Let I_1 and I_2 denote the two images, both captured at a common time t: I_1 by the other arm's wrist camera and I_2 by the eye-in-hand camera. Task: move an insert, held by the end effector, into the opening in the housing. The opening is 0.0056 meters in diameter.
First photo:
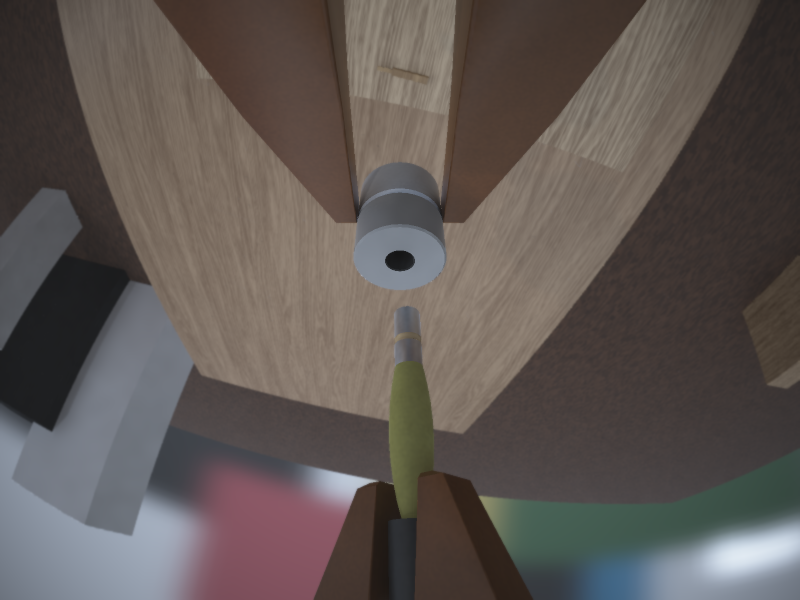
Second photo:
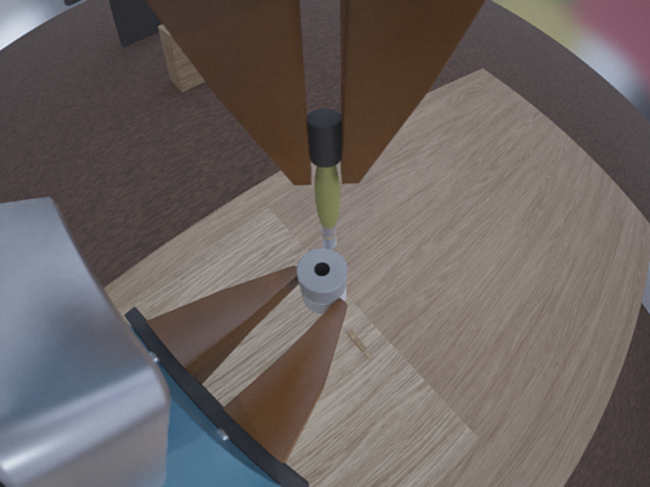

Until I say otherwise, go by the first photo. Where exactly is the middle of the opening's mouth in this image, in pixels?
[400, 261]

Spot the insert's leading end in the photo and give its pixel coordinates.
[406, 313]

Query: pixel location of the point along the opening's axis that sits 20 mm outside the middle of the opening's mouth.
[400, 344]

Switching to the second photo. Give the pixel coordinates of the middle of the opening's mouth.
[322, 269]

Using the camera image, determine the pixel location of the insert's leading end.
[329, 243]

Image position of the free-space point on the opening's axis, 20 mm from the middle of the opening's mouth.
[319, 239]

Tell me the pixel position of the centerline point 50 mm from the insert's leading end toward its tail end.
[324, 127]

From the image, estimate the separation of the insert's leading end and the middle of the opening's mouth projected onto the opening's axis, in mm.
8.5 mm

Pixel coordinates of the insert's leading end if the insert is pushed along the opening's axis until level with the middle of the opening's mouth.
[329, 255]

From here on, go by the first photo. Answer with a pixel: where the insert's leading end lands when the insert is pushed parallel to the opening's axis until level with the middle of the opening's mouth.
[406, 281]

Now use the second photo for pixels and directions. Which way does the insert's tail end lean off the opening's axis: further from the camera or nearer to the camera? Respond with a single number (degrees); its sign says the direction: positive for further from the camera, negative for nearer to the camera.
1

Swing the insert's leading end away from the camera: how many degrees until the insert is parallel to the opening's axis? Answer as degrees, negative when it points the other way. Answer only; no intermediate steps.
1

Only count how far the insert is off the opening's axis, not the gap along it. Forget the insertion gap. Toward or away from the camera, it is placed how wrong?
Too far away from the camera

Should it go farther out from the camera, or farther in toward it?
Farther in toward the camera, 5.6 mm.

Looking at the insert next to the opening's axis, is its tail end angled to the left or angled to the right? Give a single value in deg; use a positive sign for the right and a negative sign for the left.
0

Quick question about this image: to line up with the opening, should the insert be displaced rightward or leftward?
It should be displaced leftward.

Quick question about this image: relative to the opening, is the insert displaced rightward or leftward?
It's displaced rightward.
